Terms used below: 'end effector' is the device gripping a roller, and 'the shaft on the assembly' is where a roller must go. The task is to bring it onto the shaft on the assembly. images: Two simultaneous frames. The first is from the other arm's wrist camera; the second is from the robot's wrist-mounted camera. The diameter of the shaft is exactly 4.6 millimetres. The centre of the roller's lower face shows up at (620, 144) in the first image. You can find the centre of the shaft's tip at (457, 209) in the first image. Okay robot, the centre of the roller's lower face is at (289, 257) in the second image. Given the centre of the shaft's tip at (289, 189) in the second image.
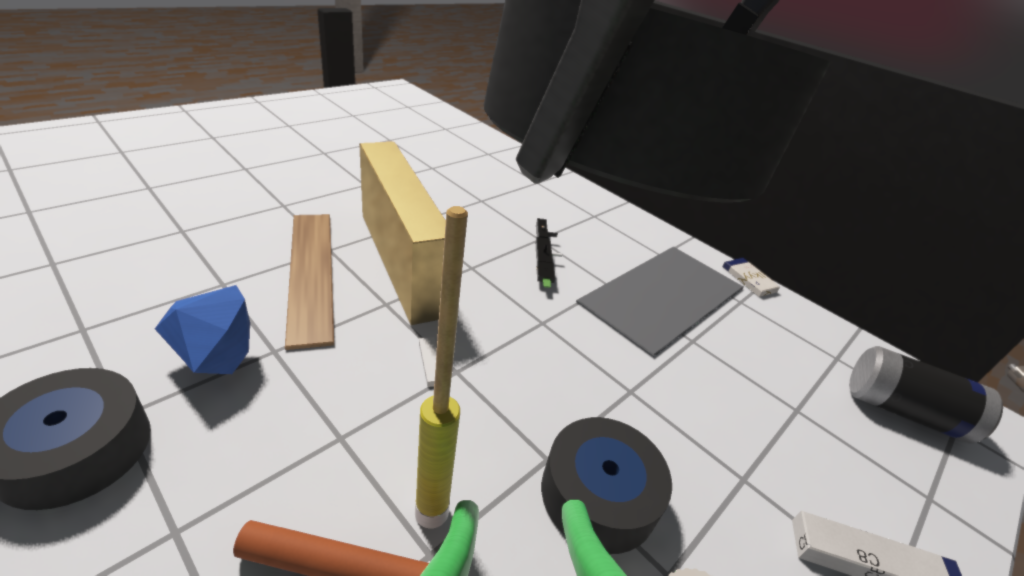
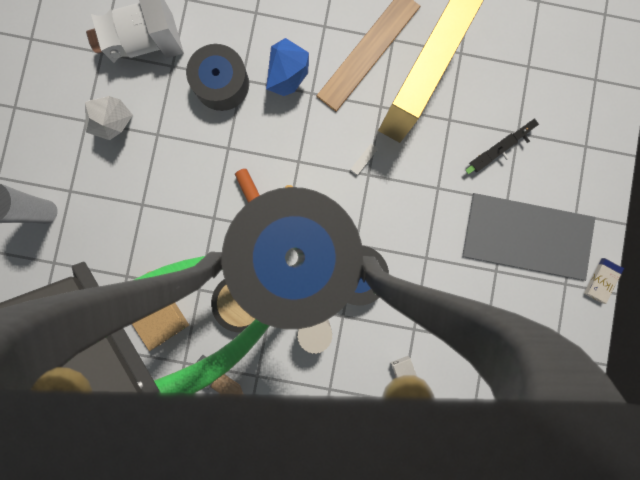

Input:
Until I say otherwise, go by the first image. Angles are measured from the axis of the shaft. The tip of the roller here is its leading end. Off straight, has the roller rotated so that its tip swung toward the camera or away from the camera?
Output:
Toward the camera
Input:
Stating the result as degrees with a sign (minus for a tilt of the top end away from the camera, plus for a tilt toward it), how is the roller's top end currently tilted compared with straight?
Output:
-8°
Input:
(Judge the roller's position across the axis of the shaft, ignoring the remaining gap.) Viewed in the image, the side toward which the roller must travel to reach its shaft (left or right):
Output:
Left
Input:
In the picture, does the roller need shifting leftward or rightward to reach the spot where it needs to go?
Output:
It needs shifting leftward.
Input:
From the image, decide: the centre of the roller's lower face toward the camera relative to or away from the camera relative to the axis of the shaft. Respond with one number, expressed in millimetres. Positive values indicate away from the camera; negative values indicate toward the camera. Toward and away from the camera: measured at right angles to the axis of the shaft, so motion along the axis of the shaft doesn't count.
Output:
-13.5
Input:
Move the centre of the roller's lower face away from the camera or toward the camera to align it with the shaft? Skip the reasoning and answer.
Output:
Away
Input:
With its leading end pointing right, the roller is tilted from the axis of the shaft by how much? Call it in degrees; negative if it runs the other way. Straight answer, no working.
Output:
-5
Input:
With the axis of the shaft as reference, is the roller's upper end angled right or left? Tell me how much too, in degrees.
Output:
Right, 5 degrees
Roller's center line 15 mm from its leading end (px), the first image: (655, 45)
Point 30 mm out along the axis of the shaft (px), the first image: (470, 61)
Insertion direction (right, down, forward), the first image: [-0.14, 0.78, 0.61]
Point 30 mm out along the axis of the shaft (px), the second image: (283, 173)
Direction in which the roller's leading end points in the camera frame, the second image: [-0.19, 0.04, 0.98]
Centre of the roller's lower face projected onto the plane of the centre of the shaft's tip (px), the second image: (293, 257)
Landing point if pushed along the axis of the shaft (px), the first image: (585, 268)
